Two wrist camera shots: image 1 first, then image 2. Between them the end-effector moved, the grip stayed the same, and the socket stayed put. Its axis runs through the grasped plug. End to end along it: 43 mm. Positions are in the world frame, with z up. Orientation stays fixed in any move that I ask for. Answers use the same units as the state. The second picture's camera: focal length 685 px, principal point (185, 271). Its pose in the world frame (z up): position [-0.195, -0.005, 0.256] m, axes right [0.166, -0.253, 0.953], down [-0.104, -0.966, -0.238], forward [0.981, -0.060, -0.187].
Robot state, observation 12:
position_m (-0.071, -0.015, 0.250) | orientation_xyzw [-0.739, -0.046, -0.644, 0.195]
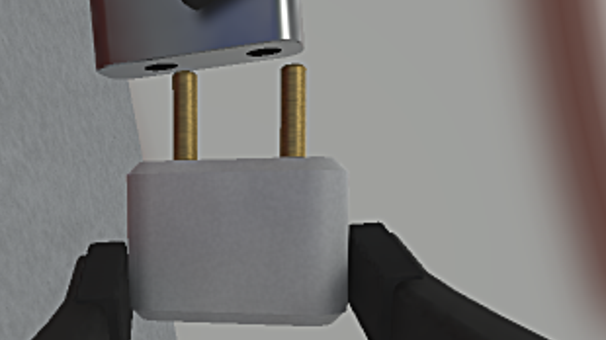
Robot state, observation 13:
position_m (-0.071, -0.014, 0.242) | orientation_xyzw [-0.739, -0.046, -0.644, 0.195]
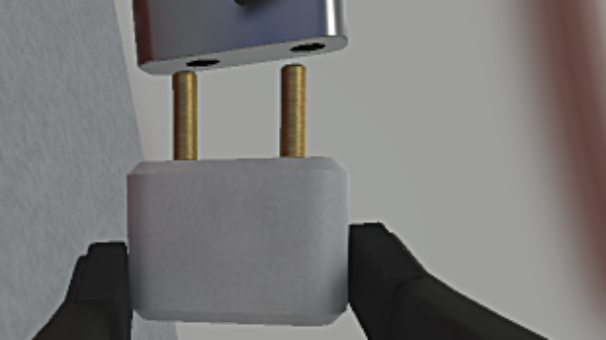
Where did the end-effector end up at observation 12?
(-0.071, -0.015, 0.250)
